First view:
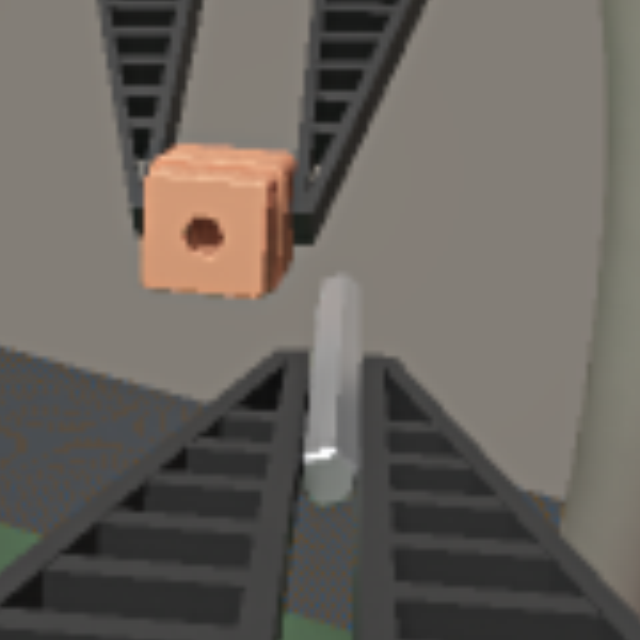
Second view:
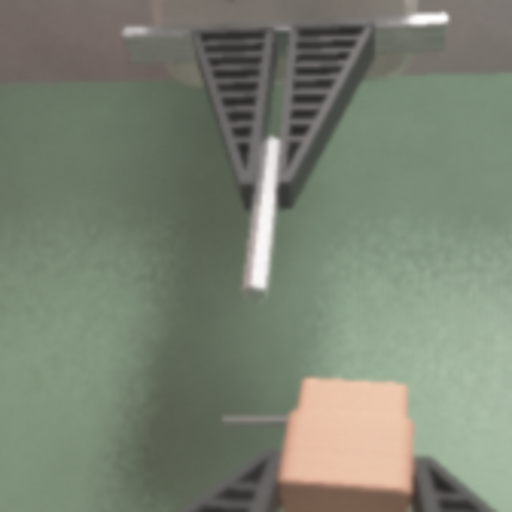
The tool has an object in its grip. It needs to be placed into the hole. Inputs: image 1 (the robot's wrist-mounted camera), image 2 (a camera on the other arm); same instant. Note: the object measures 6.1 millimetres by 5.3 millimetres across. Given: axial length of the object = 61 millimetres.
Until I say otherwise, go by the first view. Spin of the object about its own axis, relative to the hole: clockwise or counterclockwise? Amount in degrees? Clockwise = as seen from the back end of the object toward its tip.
Unclear from this view: somewhere between 5 degrees counterclockwise and 39 degrees counterclockwise. A closer look or another angle would help.
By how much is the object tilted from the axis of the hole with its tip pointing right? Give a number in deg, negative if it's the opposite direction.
-5
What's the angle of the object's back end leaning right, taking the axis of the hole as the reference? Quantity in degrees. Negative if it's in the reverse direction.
5
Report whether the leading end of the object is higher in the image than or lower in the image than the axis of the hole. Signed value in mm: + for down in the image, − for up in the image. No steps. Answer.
0.7
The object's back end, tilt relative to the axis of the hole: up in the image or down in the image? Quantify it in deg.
2 degrees down
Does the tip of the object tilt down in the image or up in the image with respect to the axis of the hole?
up
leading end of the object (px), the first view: [340, 293]
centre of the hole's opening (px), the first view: [203, 237]
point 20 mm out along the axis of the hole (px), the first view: [175, 265]
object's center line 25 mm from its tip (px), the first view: [336, 352]
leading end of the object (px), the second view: [255, 295]
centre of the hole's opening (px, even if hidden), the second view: [355, 409]
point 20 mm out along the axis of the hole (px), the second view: [362, 334]
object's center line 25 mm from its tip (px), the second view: [262, 225]
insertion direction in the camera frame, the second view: [-0.11, 0.77, -0.63]
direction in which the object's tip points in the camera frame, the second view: [-0.03, 0.76, -0.65]
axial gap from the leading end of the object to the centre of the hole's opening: 29.7 mm
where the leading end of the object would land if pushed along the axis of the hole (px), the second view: [230, 398]
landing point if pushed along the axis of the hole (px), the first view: [360, 246]
